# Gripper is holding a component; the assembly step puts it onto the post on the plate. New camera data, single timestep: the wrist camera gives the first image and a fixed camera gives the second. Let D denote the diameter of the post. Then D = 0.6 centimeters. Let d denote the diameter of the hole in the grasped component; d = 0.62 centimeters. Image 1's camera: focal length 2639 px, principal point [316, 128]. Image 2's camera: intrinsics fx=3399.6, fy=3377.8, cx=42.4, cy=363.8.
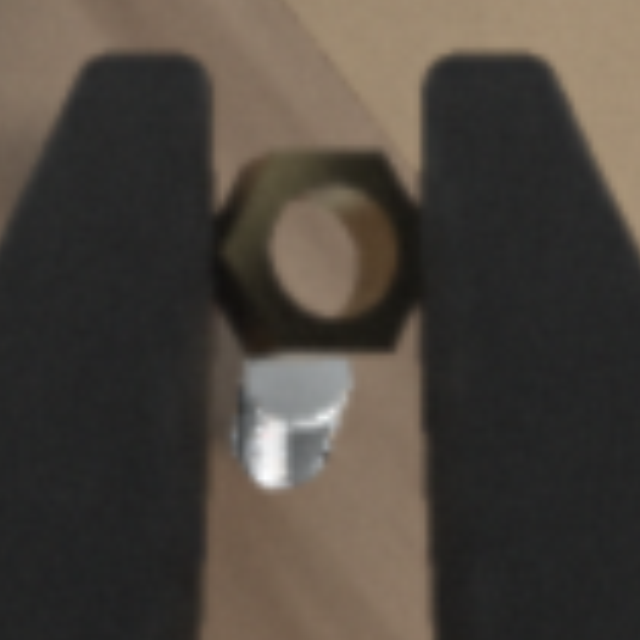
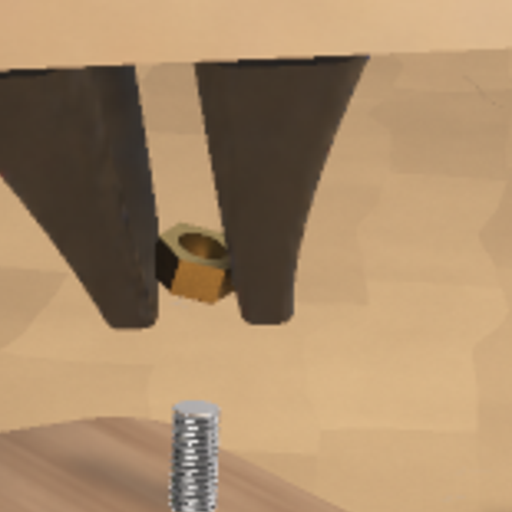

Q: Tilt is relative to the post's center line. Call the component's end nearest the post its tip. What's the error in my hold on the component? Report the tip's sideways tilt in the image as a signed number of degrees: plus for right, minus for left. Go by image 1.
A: -18°
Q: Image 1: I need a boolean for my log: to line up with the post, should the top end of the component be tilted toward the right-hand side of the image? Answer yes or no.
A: no
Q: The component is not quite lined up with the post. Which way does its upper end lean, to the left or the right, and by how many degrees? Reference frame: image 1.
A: To the right, 18°
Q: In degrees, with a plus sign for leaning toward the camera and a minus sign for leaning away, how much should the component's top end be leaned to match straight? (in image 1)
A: -9°
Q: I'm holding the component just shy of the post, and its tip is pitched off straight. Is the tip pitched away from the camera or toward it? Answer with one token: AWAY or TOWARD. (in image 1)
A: AWAY
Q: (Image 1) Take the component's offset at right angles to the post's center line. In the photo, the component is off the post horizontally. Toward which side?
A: The left side
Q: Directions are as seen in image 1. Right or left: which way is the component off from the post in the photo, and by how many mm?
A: Left, 1.3 mm
